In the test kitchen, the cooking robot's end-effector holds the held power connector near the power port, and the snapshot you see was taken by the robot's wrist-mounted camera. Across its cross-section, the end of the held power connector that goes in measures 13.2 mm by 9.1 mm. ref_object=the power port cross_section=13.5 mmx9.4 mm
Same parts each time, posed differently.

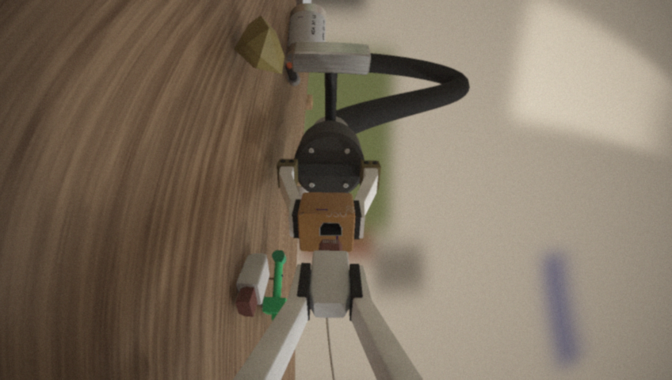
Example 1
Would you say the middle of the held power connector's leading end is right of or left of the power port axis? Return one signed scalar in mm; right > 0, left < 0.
0.0
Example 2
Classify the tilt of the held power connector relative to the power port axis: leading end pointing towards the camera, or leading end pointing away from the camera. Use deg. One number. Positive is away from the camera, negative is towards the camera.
0
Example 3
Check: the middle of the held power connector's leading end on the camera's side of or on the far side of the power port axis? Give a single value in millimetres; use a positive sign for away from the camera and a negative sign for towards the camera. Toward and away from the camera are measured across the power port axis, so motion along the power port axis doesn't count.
0.0
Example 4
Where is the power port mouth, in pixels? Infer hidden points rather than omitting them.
(330, 229)

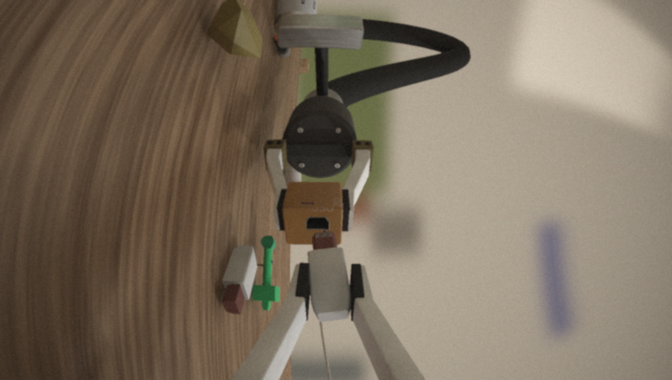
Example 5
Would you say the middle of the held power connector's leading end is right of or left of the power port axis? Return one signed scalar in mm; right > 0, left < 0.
4.0
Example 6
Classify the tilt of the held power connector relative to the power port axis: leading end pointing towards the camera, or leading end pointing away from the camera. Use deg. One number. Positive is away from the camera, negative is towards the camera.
-7
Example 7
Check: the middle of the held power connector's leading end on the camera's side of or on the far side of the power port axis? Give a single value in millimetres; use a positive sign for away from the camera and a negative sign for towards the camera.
-0.7
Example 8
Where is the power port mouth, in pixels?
(317, 223)

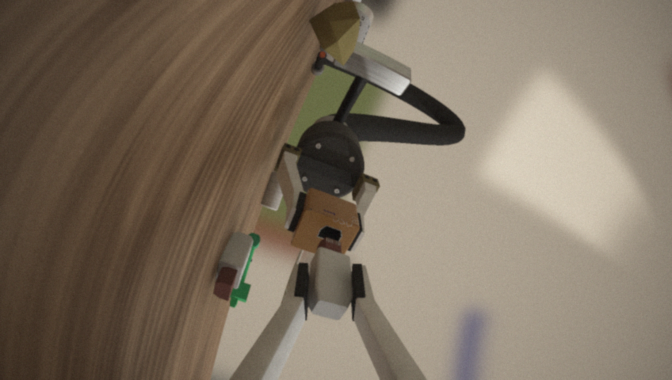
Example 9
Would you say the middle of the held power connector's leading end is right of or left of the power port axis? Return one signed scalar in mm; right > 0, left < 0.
0.0
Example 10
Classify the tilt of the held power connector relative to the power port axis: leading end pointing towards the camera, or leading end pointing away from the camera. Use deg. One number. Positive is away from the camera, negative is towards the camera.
0
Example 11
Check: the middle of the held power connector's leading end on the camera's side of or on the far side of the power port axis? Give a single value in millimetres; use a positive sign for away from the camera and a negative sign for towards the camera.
0.0
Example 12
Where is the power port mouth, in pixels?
(330, 234)

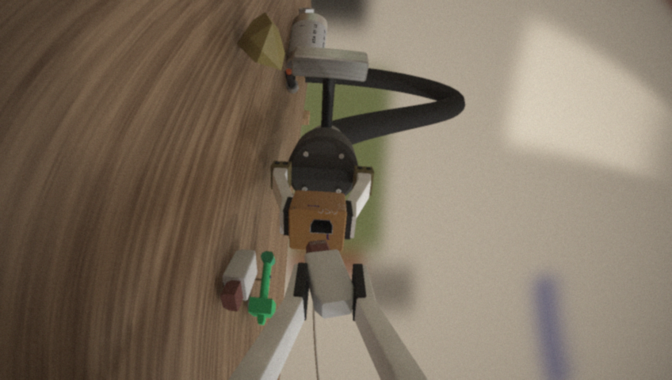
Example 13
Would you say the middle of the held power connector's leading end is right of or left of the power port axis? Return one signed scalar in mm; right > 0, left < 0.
-1.7
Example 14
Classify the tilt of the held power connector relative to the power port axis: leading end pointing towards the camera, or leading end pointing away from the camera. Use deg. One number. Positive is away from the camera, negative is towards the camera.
-2
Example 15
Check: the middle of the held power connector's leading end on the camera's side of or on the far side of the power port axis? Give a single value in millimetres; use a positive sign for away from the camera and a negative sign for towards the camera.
4.2
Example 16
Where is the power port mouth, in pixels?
(321, 226)

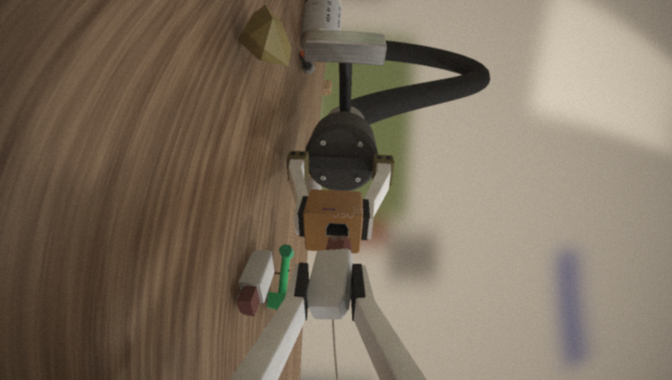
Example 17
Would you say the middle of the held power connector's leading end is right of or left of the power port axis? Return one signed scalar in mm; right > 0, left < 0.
1.7
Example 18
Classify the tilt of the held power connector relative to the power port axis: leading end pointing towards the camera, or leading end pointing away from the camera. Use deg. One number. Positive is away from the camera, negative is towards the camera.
-4
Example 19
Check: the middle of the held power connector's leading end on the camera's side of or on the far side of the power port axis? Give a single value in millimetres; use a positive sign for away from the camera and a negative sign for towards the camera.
-0.2
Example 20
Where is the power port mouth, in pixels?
(337, 229)
